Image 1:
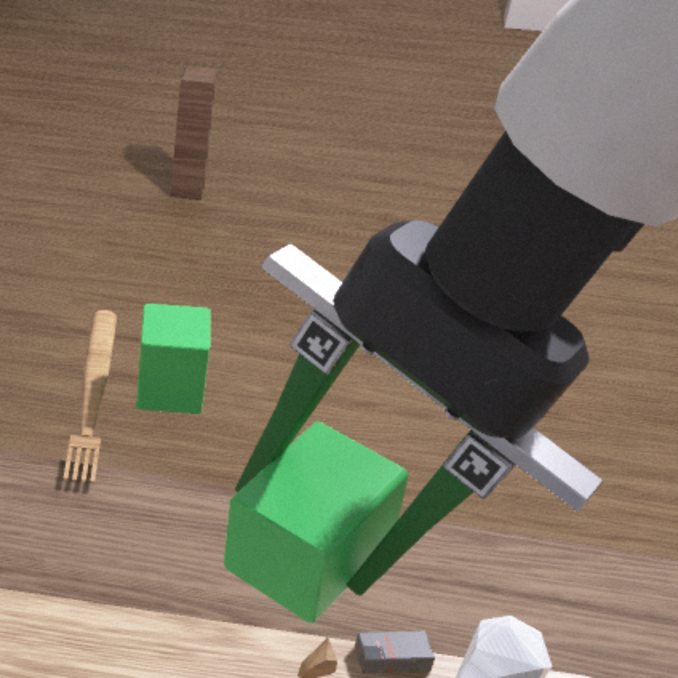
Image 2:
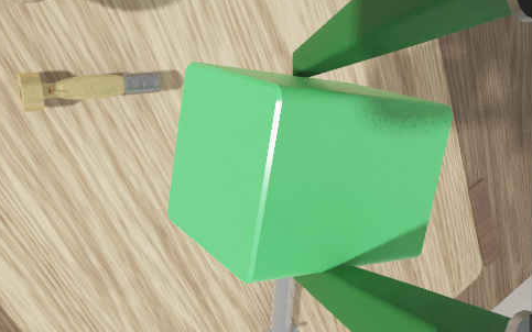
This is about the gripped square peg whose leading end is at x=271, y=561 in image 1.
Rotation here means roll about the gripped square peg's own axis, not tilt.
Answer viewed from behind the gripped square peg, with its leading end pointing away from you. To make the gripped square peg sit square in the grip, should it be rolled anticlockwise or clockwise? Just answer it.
Anticlockwise
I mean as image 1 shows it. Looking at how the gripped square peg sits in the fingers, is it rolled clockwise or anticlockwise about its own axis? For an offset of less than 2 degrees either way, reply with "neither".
Anticlockwise
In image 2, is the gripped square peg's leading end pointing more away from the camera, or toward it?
Away
